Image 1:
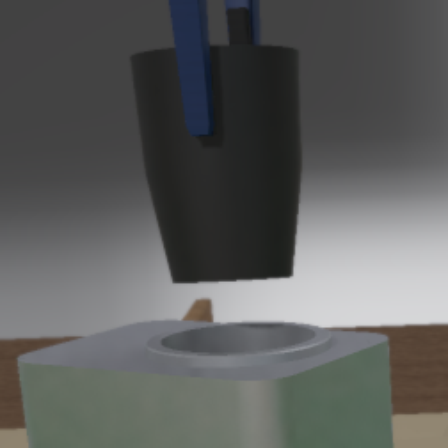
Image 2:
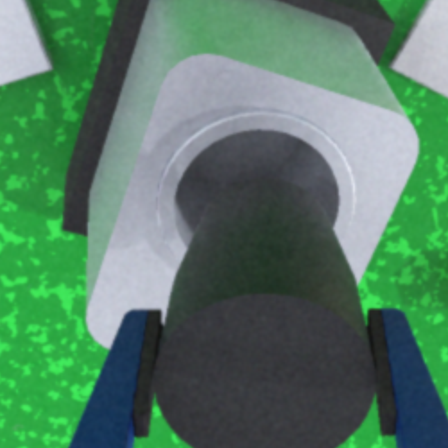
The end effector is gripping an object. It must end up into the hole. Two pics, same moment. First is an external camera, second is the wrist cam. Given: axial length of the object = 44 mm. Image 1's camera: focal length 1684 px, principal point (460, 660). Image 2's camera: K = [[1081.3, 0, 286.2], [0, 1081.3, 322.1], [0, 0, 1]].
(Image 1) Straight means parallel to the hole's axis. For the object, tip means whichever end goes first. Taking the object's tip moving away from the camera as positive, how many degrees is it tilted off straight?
-7°
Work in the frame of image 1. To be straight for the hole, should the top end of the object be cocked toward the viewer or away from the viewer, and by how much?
Toward the viewer, 7°
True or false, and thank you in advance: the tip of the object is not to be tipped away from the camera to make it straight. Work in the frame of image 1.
False
